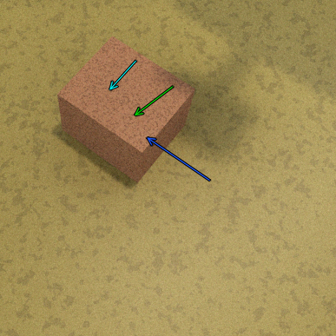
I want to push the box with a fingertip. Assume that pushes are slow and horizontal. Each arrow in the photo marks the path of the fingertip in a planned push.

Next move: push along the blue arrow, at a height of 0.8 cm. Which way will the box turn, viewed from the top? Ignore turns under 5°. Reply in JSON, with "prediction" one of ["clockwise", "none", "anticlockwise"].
{"prediction": "none"}
